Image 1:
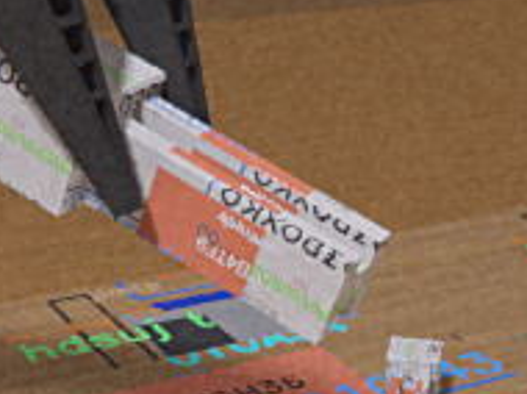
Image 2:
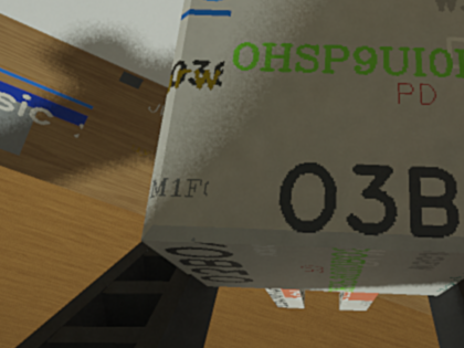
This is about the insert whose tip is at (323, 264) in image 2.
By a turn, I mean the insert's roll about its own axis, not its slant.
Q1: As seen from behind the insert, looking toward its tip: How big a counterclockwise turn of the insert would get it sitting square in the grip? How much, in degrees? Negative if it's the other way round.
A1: 2

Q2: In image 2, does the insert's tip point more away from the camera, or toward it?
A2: away

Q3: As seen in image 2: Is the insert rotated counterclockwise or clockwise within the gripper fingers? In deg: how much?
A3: clockwise, 2°
